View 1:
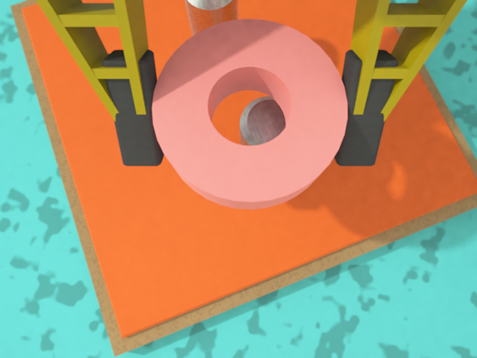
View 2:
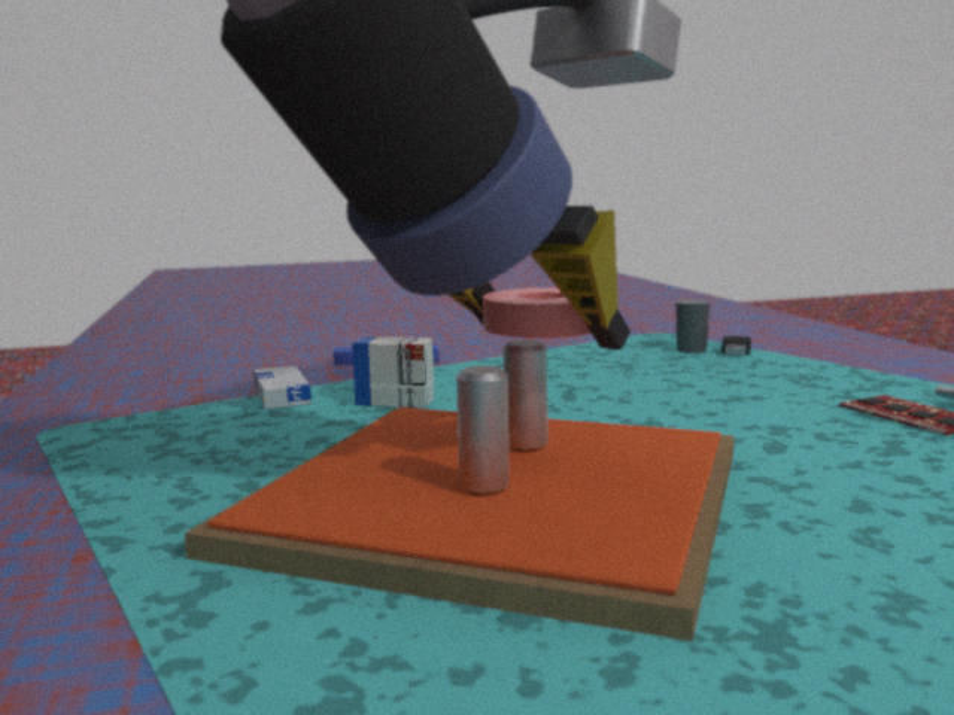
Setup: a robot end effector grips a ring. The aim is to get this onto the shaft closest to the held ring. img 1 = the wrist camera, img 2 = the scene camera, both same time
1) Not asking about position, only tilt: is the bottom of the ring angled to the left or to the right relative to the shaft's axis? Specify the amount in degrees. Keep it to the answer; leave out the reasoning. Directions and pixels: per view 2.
0.0 deg
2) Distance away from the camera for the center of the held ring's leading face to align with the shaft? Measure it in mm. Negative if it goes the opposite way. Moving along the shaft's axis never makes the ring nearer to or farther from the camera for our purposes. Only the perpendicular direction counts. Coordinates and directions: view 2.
1
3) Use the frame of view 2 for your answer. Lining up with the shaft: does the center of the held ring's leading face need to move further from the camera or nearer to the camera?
Further
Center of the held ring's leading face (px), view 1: (248, 124)
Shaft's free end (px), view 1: (270, 121)
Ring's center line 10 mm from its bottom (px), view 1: (249, 109)
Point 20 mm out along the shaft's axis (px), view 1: (277, 88)
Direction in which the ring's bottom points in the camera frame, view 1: [0.00, 0.21, 0.98]
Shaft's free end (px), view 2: (524, 342)
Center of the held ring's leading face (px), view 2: (542, 327)
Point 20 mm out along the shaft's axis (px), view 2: (524, 290)
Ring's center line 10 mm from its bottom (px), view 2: (542, 301)
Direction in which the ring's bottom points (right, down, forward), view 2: [0.02, 0.98, 0.20]
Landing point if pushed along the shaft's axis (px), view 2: (542, 343)
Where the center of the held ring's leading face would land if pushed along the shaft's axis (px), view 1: (248, 132)
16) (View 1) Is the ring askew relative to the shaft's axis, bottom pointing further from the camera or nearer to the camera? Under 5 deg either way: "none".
none
